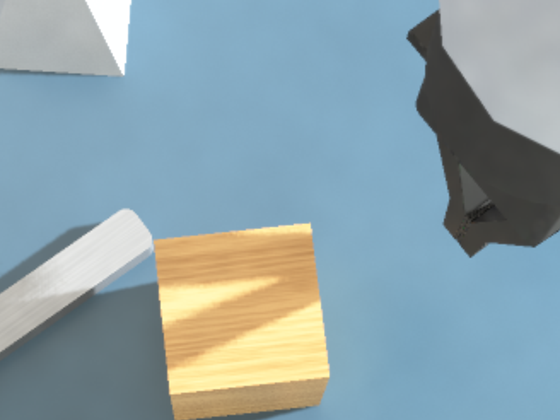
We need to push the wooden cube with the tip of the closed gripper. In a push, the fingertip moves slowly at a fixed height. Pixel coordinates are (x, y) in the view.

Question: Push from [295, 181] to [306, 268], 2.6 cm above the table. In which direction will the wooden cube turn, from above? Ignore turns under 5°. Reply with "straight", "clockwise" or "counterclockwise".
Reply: clockwise
